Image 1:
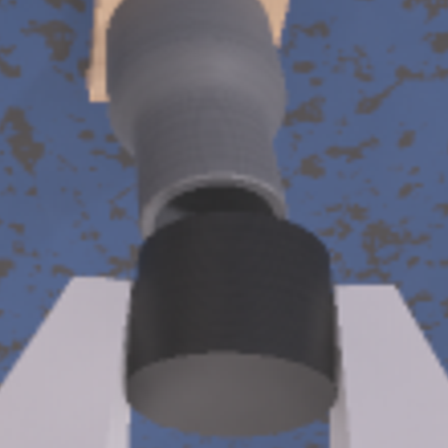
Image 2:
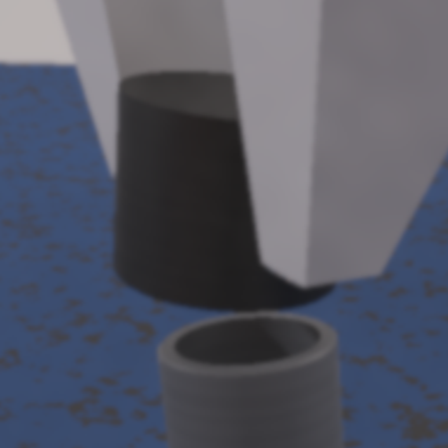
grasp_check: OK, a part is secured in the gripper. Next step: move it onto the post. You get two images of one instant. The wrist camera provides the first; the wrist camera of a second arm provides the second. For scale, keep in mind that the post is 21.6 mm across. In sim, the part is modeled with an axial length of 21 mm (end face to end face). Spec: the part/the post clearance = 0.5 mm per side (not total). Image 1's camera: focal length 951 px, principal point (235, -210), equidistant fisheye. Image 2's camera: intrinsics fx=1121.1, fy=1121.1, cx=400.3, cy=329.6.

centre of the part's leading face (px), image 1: (234, 264)
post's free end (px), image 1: (214, 225)
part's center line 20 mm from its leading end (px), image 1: (230, 391)
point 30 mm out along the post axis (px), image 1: (239, 400)
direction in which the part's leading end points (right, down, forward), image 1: [0.02, -0.48, 0.88]
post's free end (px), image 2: (247, 339)
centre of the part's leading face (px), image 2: (226, 272)
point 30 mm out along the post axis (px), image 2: (226, 87)
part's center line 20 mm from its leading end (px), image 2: (238, 105)
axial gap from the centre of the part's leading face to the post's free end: 8.3 mm
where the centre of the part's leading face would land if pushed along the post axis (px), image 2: (232, 337)
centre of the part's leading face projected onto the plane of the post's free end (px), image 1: (227, 220)

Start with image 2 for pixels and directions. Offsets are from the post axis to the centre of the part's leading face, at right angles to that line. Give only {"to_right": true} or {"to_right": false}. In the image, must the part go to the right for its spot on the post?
{"to_right": true}

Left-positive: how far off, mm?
1.8 mm

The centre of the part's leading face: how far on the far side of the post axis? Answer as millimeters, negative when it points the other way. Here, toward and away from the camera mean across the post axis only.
1.1

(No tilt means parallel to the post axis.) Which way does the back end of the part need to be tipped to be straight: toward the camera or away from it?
The back end needs to be tipped away from the camera.

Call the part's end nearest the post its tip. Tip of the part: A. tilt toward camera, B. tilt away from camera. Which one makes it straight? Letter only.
A

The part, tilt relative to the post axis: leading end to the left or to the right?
left

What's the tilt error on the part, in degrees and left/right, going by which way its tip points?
8.5° left
